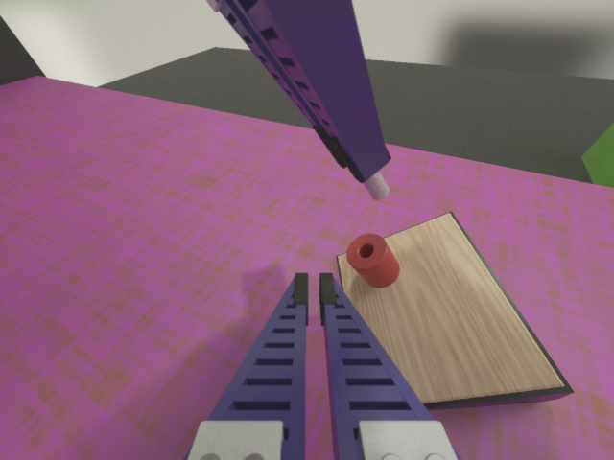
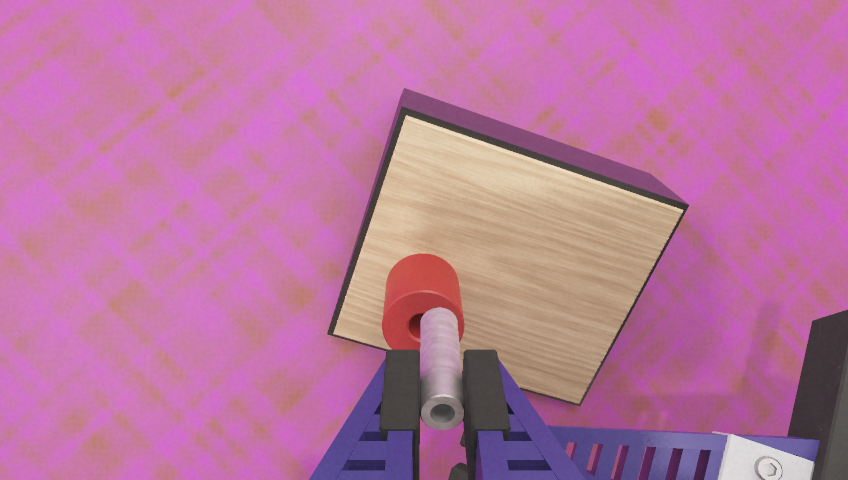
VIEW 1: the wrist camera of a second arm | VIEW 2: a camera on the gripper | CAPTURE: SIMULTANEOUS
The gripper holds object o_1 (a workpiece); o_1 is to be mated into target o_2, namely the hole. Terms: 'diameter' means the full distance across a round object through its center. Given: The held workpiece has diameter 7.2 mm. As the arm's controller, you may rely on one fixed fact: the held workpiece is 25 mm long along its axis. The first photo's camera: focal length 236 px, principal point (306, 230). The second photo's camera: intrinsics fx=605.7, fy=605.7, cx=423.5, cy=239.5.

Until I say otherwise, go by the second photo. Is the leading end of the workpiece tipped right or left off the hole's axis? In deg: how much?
1° right
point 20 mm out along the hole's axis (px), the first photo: (348, 227)
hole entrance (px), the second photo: (423, 327)
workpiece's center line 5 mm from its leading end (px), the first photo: (375, 184)
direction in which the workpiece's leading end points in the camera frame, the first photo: [0.57, 0.52, 0.64]
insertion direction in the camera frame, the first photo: [0.53, 0.54, 0.65]
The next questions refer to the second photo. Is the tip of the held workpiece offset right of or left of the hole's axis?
right
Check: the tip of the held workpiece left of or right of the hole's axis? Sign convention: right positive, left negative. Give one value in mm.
3
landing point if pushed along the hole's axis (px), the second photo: (435, 262)
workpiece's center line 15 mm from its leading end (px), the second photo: (440, 372)
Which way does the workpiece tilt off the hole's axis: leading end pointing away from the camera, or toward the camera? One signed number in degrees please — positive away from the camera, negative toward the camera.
-3
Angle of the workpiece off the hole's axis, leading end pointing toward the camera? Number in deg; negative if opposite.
3
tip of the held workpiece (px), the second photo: (438, 323)
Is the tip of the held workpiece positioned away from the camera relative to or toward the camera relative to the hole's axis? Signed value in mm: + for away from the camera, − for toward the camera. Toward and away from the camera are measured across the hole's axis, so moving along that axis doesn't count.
-18
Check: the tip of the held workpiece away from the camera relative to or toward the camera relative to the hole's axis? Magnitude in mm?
18 mm toward
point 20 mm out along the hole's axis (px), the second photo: (424, 375)
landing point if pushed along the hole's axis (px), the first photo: (399, 231)
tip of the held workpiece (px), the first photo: (380, 192)
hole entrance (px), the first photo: (365, 250)
